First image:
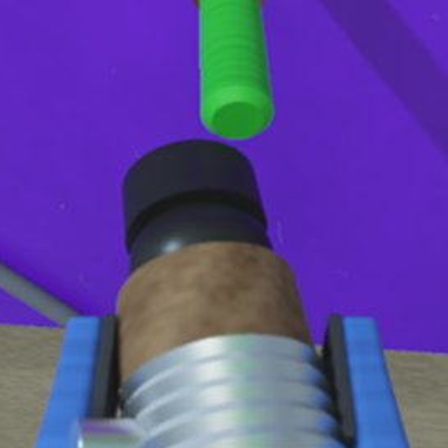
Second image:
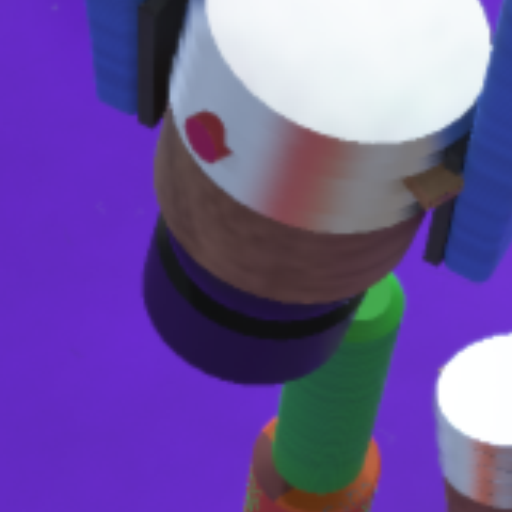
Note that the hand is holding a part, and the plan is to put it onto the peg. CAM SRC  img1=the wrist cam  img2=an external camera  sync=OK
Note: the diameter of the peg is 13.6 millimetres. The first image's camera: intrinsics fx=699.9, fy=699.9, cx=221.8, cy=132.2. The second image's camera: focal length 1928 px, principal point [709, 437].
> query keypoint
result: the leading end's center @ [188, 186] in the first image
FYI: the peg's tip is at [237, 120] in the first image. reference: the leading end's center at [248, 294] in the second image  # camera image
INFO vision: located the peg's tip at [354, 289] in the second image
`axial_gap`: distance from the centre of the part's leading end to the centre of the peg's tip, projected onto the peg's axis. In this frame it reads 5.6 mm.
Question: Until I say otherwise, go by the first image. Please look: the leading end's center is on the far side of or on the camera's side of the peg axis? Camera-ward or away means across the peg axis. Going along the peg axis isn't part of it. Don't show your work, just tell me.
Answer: far side

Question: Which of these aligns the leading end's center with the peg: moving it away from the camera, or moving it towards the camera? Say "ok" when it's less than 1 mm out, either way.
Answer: towards

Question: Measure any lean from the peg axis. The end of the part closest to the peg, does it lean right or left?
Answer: It leans left.

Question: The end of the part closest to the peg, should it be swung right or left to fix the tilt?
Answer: It should be swung right.

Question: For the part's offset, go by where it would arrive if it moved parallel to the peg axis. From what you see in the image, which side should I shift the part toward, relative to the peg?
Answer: The right
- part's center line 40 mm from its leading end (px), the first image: [221, 385]
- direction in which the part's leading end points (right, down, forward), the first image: [-0.16, -0.69, 0.71]
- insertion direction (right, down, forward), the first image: [-0.03, -0.69, 0.72]
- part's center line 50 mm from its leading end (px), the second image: [339, 54]
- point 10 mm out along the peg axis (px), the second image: [363, 244]
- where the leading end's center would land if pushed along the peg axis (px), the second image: [245, 319]
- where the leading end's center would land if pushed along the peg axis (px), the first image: [189, 164]

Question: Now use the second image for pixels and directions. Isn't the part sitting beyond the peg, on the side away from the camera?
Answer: No

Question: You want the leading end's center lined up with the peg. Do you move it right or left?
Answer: right
